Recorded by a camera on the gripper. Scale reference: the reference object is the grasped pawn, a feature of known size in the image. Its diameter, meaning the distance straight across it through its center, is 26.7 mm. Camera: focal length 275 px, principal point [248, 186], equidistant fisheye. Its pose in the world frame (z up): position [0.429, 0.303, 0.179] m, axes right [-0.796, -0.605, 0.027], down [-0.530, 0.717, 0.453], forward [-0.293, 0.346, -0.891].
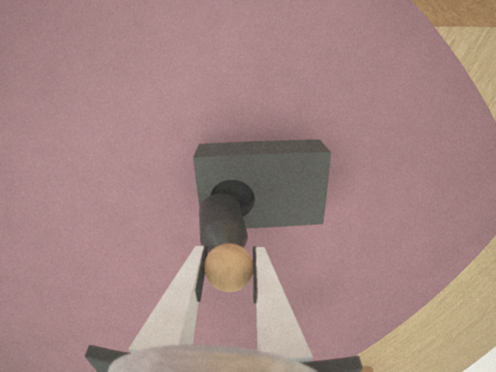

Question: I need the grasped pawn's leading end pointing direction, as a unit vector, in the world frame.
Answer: [0.13, 0.07, -0.99]

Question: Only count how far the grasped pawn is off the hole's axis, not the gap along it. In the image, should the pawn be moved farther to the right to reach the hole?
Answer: Yes

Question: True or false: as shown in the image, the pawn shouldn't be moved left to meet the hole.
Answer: True

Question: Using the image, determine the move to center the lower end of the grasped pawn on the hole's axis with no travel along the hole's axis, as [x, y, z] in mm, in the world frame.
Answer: [-3.2, -9.1, 0.0]

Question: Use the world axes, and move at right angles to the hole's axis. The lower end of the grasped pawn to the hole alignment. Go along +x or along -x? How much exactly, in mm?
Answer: 3.2 mm -x

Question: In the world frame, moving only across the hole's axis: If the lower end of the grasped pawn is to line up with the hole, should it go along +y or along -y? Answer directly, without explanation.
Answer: -y

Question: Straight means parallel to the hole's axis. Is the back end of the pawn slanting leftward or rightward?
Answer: It slants rightward.

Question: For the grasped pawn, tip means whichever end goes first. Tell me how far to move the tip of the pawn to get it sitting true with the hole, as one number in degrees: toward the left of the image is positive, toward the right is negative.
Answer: -8°

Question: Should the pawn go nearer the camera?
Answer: Yes

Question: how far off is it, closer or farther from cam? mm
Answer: farther, 6.2 mm
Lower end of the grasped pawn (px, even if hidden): [219, 211]
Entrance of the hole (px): [232, 200]
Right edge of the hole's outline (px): [254, 202]
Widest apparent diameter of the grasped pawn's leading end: 40 px
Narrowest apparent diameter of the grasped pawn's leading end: 33 px
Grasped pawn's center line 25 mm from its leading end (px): [223, 235]
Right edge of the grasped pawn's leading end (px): [239, 211]
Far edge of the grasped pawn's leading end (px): [218, 227]
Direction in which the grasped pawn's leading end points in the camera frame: [-0.17, -0.47, 0.87]
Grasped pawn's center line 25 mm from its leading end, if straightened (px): [216, 234]
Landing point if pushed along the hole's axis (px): [220, 207]
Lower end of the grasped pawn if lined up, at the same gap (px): [232, 203]
